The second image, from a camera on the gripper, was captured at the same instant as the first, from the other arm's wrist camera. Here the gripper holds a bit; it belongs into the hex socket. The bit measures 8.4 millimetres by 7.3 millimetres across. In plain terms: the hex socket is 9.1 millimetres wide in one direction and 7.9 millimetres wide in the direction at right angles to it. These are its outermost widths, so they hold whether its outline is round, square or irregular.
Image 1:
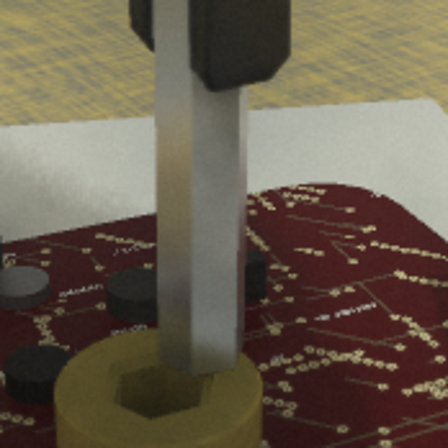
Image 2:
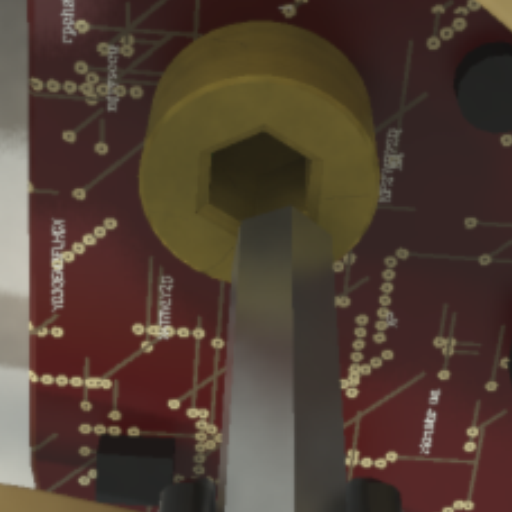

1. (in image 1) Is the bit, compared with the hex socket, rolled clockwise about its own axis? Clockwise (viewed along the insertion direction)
yes
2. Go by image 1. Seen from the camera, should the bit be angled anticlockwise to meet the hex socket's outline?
Yes
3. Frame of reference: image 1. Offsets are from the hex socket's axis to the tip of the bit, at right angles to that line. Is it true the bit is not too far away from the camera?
No
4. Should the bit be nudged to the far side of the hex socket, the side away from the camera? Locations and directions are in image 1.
No
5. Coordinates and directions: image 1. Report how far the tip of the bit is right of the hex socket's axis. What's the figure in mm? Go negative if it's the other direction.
4
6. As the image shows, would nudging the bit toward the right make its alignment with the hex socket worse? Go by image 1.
Yes
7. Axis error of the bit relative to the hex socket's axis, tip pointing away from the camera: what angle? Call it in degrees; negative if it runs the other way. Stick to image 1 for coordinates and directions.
0
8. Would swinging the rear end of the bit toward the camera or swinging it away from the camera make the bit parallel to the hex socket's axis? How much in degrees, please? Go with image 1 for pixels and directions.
0°
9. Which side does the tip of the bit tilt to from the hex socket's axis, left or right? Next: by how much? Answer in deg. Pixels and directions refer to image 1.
0°
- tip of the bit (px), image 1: (201, 355)
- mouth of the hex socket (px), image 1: (158, 382)
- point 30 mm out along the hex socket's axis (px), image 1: (154, 79)
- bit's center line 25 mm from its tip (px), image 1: (202, 114)
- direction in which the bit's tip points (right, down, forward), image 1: [-0.02, 0.90, 0.44]
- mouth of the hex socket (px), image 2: (259, 187)
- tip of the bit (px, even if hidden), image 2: (281, 246)
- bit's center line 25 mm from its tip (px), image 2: (281, 457)
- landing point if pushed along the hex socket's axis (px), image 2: (281, 245)
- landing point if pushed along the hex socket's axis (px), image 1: (201, 357)
